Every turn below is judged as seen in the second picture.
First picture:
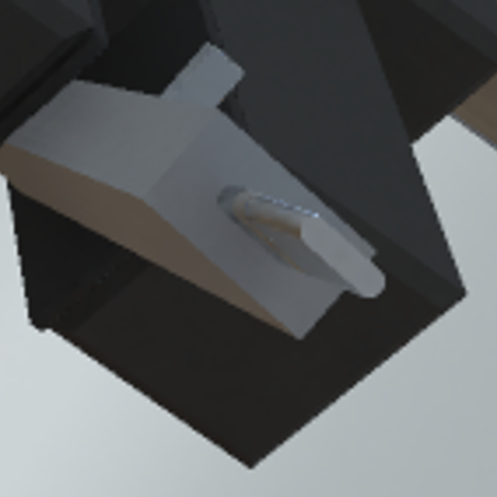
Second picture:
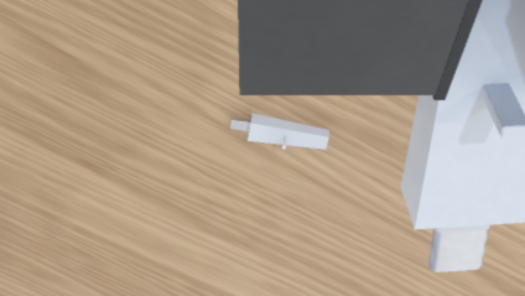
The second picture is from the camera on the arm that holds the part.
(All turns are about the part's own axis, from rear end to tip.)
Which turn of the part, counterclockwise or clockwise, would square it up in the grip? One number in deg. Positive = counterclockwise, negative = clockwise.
-6
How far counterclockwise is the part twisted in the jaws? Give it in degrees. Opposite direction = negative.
6
